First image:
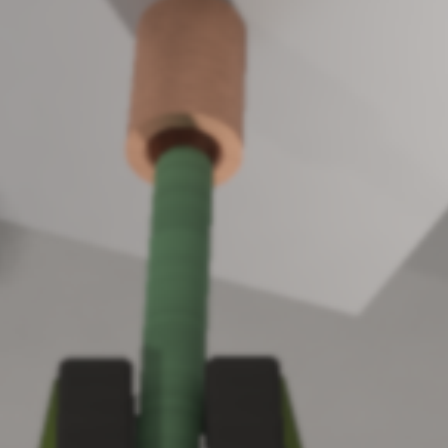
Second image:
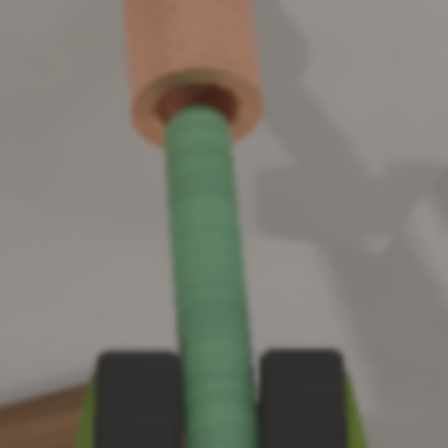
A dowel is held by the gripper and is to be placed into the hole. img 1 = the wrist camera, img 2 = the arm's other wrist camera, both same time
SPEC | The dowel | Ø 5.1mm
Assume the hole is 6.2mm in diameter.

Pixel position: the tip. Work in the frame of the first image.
(185, 154)

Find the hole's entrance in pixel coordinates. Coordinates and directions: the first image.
(183, 153)

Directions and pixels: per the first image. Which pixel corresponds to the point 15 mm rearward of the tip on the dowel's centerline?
(176, 301)

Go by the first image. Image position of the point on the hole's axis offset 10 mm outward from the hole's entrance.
(177, 246)

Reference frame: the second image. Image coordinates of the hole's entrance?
(197, 111)

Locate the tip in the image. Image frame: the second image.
(195, 114)

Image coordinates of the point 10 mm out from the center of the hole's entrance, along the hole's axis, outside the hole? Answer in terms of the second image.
(206, 220)

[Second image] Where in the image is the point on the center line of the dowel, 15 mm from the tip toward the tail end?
(208, 276)

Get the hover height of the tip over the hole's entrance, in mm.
0.2

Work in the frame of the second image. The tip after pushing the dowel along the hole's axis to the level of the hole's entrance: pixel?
(195, 113)

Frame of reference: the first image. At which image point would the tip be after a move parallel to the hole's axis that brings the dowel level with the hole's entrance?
(185, 152)

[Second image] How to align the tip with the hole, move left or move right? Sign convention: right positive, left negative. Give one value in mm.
0.1

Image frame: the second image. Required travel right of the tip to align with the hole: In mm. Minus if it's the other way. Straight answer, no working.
0.1

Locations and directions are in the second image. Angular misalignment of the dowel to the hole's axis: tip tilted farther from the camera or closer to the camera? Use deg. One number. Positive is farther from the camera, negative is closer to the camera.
2

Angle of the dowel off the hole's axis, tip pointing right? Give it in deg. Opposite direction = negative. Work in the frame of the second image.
0

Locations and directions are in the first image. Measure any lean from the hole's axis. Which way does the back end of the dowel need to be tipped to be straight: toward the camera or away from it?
The back end needs to be tipped toward the camera.

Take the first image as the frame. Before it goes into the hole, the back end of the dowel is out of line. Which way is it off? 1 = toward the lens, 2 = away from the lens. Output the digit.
2

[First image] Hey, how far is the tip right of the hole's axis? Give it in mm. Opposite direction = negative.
0.1
